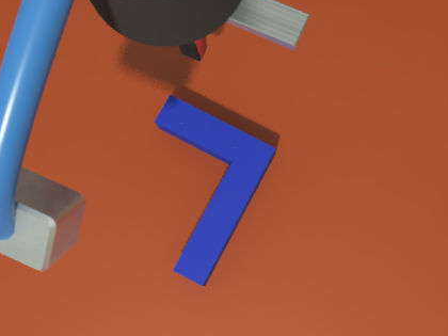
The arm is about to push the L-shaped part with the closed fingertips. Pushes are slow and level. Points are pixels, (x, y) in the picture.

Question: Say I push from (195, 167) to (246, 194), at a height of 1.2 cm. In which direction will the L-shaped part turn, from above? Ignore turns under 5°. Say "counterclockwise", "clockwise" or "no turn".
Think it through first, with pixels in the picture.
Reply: In the picture, it goes mostly right.
The center of mass is at (217, 180).
The push's line passes through the center of mass.
Pushing right, through the center of mass, slides it with almost no turn.
Answer: no turn
